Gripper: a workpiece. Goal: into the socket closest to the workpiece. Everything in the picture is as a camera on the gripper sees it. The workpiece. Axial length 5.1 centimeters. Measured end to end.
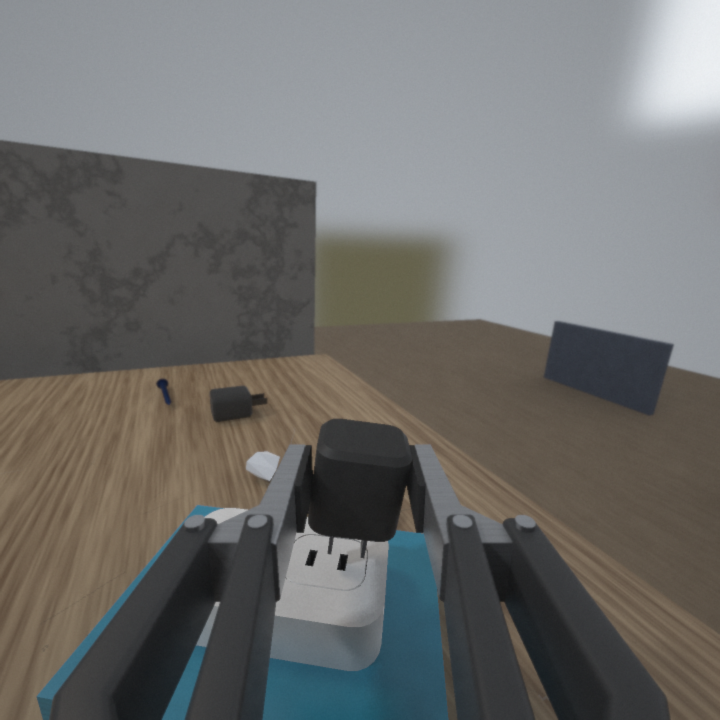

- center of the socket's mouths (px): [327, 559]
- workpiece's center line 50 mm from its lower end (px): [364, 439]
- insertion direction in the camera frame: [-0.05, 0.96, 0.28]
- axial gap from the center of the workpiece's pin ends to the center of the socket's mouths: 6.8 mm
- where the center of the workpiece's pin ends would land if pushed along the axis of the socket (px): [345, 564]

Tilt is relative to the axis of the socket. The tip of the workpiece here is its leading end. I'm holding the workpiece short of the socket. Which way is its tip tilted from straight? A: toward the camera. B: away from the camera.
B

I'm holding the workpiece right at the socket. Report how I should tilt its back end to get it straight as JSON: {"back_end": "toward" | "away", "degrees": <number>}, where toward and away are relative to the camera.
{"back_end": "away", "degrees": 3}

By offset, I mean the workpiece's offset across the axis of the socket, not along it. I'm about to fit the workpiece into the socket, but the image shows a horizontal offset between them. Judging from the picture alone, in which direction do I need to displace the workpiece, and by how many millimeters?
Left, 7.4 mm.

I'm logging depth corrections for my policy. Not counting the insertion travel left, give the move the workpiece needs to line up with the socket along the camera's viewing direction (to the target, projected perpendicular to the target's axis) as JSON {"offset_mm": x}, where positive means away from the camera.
{"offset_mm": 2.0}

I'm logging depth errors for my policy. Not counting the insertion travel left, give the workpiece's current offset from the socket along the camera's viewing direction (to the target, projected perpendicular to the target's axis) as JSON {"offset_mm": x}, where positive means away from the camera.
{"offset_mm": -2.0}

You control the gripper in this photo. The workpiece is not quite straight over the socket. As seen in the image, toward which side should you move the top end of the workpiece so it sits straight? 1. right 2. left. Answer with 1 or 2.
2

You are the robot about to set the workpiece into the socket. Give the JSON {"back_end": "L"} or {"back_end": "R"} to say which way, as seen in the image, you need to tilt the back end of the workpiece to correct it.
{"back_end": "L"}

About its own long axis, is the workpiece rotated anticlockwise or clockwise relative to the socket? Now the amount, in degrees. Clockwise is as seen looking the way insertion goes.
anticlockwise, 7 degrees

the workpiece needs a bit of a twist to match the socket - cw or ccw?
cw
